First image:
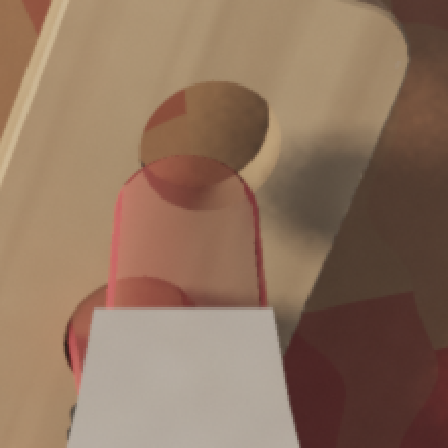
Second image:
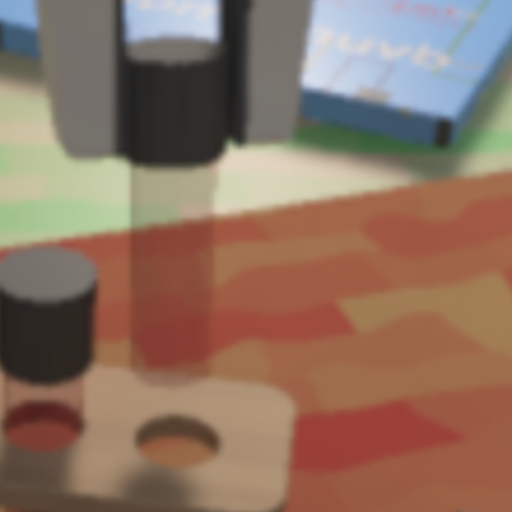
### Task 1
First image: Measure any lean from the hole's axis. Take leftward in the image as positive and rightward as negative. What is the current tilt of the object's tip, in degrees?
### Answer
-10.2°

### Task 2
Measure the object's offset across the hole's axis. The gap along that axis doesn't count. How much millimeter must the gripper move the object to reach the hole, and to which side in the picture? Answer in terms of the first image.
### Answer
3.9 mm to the right

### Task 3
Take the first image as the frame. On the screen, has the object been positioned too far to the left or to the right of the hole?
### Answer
It has been positioned too far to the left.
